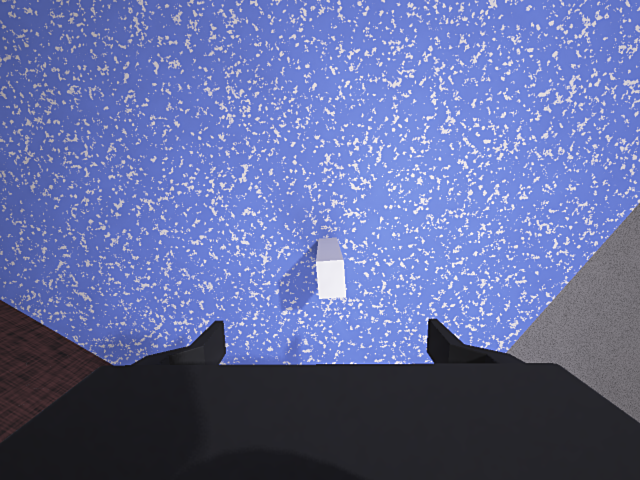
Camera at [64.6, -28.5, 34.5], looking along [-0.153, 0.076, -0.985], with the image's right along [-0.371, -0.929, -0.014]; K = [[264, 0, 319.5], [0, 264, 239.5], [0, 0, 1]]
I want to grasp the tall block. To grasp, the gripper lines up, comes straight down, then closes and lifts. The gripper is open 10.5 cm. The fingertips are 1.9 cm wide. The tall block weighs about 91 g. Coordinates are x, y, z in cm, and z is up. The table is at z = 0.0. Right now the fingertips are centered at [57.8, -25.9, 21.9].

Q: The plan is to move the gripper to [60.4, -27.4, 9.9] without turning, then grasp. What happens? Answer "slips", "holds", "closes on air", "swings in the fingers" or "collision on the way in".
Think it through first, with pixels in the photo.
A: Open fingertips: [274, 241] and [385, 240]
Their height above the table: 9.9 cm
Way in: clear.
Between the pads: nothing. They close 0.4 cm to the side of it.
Answer: closes on air
